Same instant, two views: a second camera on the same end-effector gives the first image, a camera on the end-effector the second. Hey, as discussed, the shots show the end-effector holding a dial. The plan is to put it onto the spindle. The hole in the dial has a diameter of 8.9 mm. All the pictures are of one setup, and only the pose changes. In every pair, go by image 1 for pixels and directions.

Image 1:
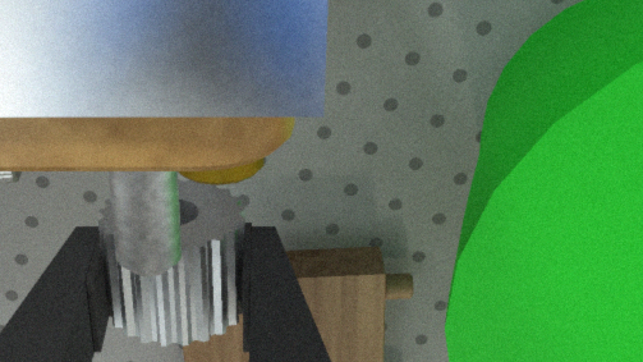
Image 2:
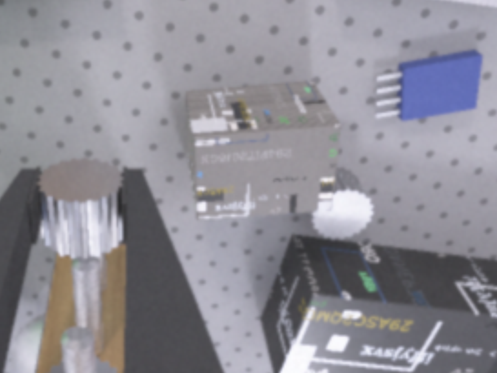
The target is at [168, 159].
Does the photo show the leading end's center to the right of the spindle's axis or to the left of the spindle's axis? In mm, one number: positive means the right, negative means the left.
0.0

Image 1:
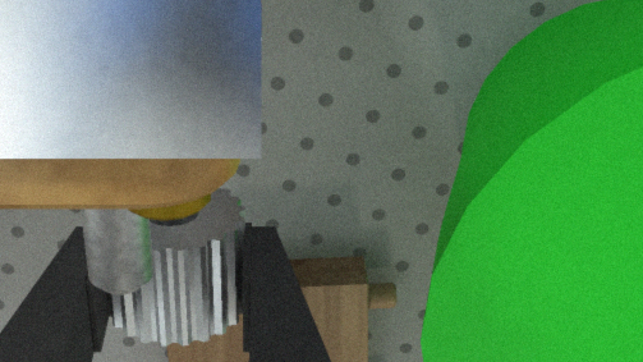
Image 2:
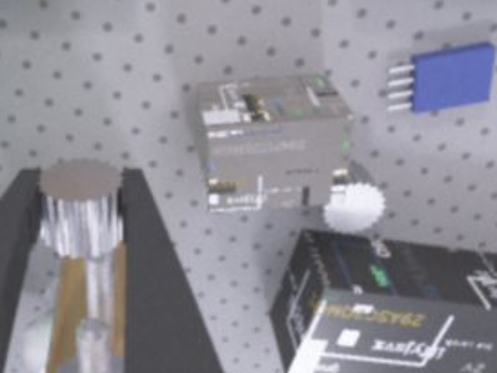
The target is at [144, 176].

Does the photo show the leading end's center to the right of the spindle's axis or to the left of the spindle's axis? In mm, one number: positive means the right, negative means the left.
3.9

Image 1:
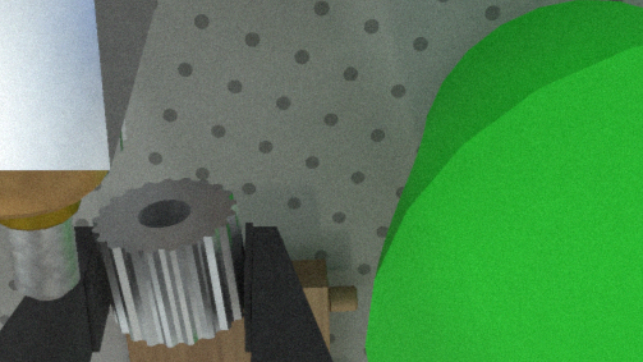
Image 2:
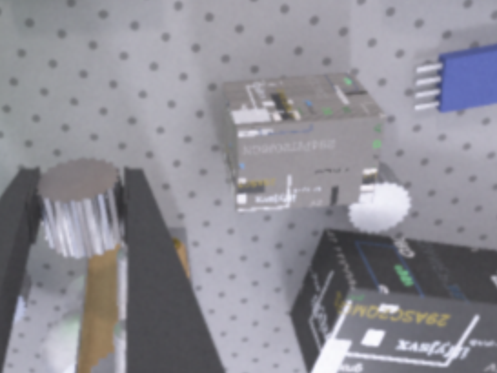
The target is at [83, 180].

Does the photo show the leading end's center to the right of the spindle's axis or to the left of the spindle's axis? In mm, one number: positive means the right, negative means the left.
12.4

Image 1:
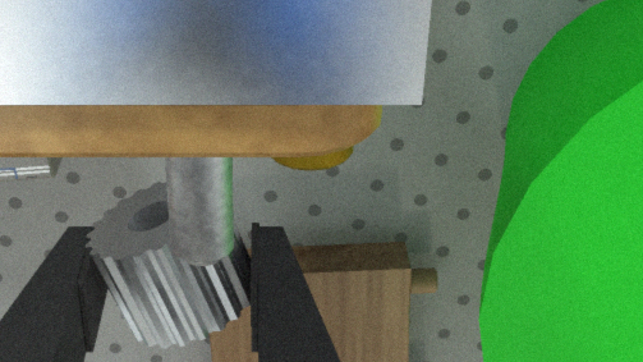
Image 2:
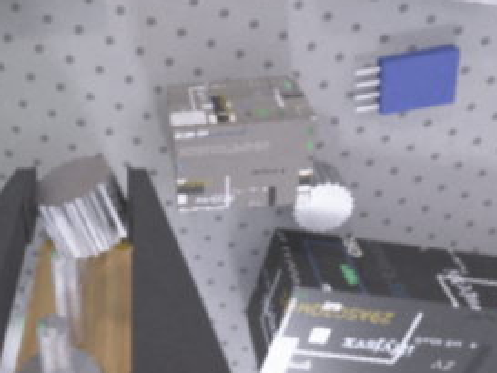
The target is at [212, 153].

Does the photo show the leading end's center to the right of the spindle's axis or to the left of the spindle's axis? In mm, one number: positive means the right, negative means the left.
-10.2

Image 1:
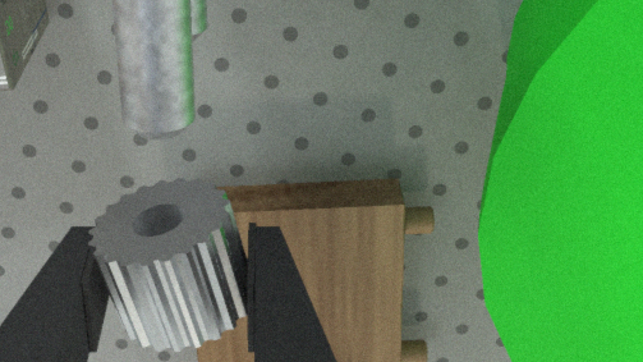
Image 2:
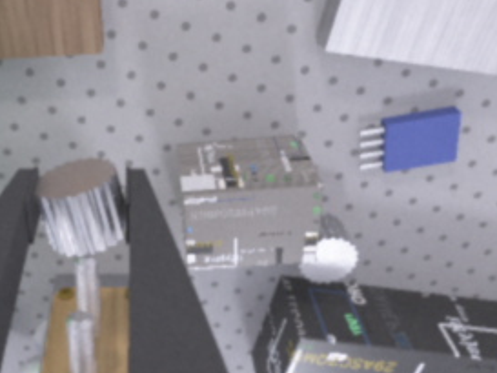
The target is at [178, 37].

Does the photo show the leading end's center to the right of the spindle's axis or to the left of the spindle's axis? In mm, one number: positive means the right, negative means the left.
-4.6

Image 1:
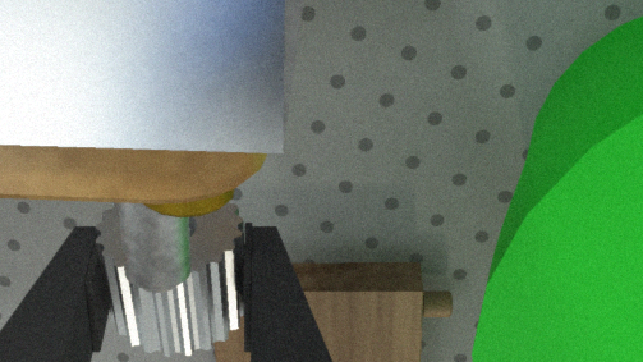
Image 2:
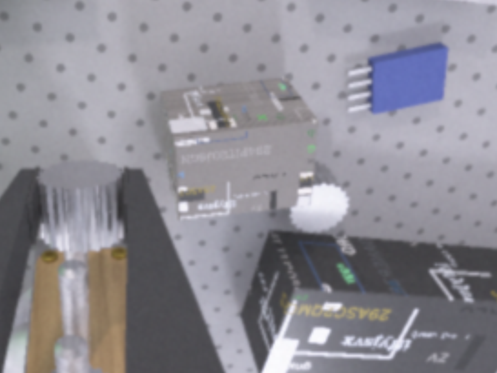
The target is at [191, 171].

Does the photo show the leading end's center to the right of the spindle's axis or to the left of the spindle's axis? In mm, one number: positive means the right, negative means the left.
-3.9
